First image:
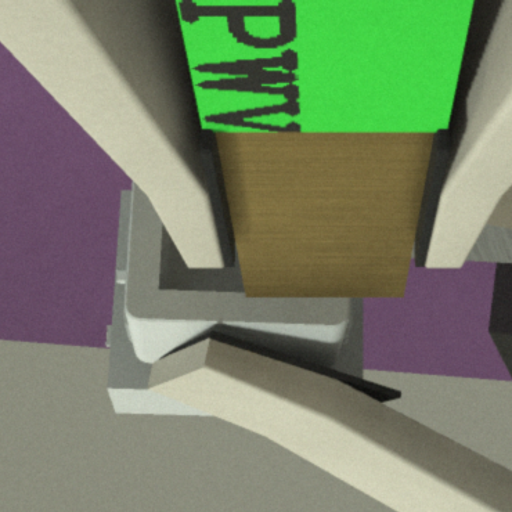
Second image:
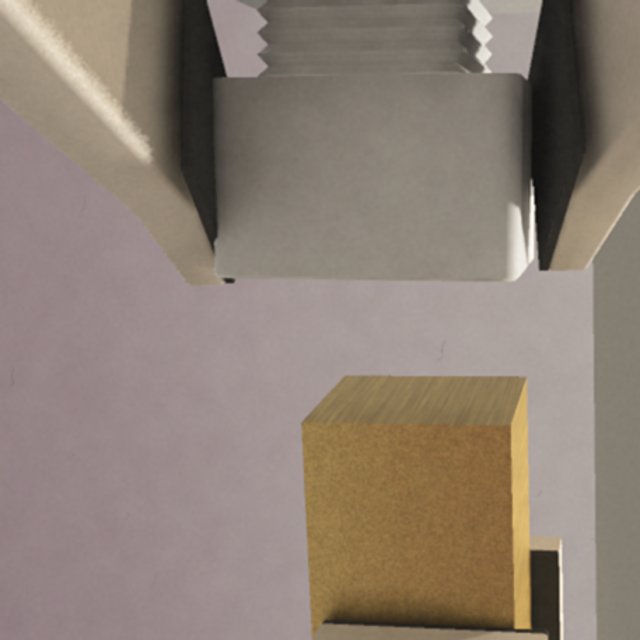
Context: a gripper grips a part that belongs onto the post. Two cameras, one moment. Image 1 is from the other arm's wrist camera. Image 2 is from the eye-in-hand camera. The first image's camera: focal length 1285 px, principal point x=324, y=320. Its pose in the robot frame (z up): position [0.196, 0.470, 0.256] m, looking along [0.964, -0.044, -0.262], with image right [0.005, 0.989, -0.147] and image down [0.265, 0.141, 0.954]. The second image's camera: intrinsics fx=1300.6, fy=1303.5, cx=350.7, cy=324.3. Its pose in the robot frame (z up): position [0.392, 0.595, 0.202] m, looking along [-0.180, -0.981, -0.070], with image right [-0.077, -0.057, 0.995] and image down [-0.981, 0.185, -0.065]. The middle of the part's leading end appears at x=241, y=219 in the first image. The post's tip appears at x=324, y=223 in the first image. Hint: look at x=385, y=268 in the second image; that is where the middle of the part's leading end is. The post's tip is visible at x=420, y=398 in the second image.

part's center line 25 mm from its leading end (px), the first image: x=239, y=280
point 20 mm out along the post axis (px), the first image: x=324, y=273

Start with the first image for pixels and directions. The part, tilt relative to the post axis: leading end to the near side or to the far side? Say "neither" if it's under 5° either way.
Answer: neither
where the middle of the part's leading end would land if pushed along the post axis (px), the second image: x=389, y=372
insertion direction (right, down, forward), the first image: [0.00, -0.30, -0.95]
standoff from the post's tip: 12.1 mm

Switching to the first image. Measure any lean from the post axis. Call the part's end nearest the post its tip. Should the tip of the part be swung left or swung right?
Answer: It should be swung left.

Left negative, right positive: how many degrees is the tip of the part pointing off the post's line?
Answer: 4°
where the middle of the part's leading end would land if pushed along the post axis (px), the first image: x=235, y=185
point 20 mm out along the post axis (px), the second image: x=414, y=208

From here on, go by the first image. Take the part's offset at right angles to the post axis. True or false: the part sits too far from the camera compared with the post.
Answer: True

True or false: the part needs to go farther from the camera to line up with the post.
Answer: False

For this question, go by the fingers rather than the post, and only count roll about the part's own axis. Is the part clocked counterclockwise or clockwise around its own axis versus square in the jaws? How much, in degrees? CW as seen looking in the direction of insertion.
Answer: clockwise, 10°

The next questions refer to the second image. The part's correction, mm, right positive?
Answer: 3.3 mm

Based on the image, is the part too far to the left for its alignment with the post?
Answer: Yes
